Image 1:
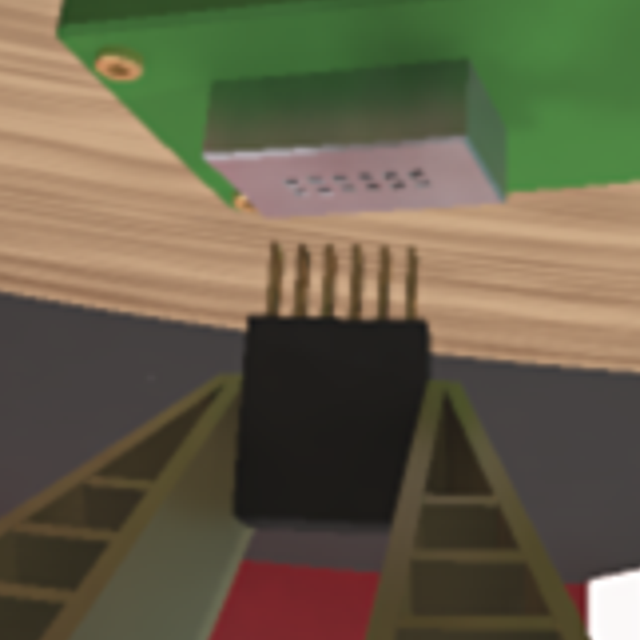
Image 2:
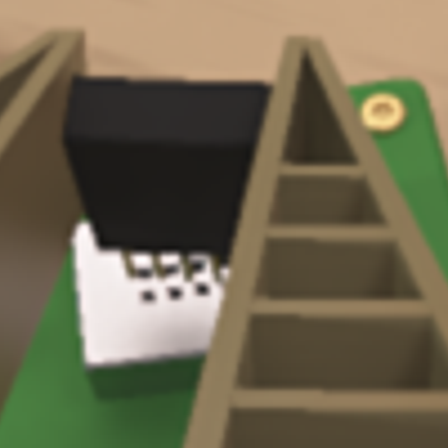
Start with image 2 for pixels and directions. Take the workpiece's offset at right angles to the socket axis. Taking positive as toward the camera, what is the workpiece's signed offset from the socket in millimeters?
+3.3 mm
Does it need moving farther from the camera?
Yes.
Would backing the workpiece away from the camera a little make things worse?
No
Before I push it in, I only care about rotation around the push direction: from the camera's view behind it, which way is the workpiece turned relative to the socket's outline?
Clockwise
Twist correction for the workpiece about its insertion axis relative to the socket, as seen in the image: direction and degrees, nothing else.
counterclockwise 12°
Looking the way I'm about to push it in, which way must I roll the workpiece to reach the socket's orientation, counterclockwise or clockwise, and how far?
Counterclockwise, 12°.
